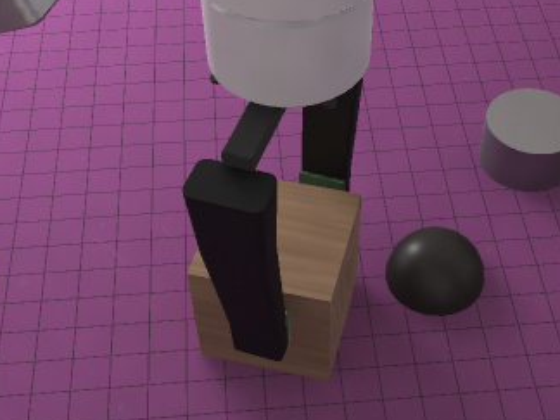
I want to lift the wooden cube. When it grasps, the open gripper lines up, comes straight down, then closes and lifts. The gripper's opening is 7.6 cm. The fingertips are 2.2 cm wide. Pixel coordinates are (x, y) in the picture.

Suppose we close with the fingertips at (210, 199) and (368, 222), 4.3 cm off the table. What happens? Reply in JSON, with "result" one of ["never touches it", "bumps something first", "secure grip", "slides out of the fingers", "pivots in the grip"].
{"result": "secure grip"}
